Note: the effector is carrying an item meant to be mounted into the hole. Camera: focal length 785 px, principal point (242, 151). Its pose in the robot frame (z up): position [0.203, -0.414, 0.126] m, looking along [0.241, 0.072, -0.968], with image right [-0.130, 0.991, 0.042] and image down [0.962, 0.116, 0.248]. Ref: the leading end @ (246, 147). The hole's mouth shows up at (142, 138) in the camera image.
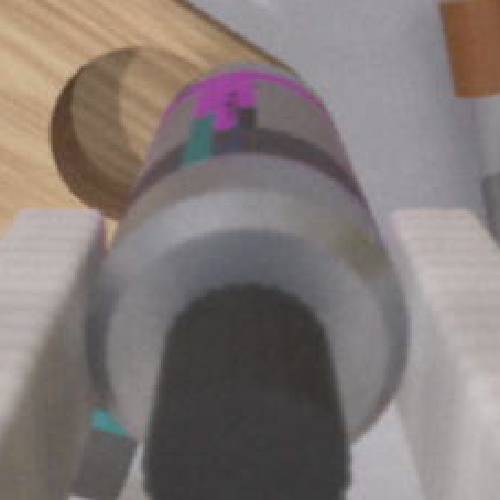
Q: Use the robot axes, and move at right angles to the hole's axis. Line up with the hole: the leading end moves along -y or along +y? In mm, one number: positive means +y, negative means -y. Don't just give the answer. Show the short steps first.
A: Move right ≈ -14.4 mm, along [-0.13, 0.99, 0.00]
Move down in the image ≈ -0.2 mm, along [0.99, 0.13, 0.00]
y: -14.4 × 0.99 + -0.2 × 0.13 = -14.3 mm
Answer: -14.3
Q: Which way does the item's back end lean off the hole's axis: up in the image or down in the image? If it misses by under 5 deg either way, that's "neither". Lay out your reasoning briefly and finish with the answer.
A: Leading end at (246, 147)
50 mm back along its center line: (246, 345)
If it were straight, that would be at (279, 316)
The difference has a component of 29.8 px down in the image
At about 12.53 px/mm, that's 29.8 / 12.53 = 2.4 mm
Its back end leans asin(2.4 / 50) = 3° that way, so its leading end points up in the image
Answer: neither
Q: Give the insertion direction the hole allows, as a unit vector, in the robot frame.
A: [0.00, 0.00, -1.00]
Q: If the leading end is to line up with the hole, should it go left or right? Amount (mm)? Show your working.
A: Leading end at (246, 147), hole at (142, 138)
Gap along the axis ≈ 5.0 mm
Pushed straight in, it lands at (245, 139)
Its miss has a component of 103.0 px right
Scale that way ≈ 7.16 px/mm
Offset = 103.0 / 7.16 = 14.4 mm
Answer: 14.4 mm left
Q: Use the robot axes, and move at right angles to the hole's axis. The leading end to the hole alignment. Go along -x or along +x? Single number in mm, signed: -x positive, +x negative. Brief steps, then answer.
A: Move right ≈ -14.4 mm, along [-0.13, 0.99, 0.00]
Move down in the image ≈ -0.2 mm, along [0.99, 0.13, 0.00]
x: -14.4 × -0.13 + -0.2 × 0.99 = 1.7 mm
Answer: -1.7
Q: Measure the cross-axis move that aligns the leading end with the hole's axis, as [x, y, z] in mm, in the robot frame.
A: [1.6, -14.3, 0.0]
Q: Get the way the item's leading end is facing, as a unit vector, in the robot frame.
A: [-0.05, 0.04, -1.00]
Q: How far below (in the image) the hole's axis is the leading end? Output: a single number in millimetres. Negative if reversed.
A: +0.2
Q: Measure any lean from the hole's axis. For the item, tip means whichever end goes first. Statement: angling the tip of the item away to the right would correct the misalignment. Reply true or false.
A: false
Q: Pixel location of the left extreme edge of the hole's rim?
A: (49, 139)
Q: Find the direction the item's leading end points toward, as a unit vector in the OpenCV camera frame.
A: [0.01, -0.29, 0.96]
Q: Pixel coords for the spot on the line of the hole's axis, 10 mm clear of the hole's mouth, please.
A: (135, 156)
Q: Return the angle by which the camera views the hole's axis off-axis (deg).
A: 14
